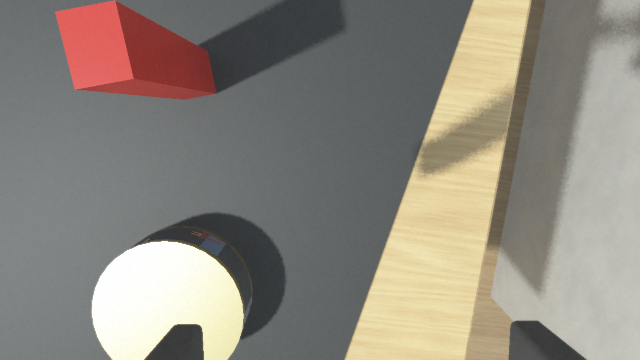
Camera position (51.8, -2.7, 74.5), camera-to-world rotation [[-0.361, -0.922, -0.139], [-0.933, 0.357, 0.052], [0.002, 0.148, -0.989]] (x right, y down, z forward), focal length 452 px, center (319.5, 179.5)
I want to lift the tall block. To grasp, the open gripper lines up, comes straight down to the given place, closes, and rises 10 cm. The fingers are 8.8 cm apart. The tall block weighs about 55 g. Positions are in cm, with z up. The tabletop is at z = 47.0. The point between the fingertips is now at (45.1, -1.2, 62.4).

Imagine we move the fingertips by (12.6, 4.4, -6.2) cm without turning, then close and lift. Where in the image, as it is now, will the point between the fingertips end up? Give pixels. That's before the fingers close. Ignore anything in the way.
(125, 25)

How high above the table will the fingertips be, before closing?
9.2 cm

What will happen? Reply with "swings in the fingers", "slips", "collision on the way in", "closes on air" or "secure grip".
secure grip

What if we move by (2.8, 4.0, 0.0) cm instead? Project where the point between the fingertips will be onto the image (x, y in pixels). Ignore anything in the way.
(190, 316)

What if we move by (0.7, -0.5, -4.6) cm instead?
(351, 270)

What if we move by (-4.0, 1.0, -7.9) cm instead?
(353, 346)

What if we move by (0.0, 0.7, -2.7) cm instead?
(332, 318)

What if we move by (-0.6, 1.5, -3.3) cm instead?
(317, 333)
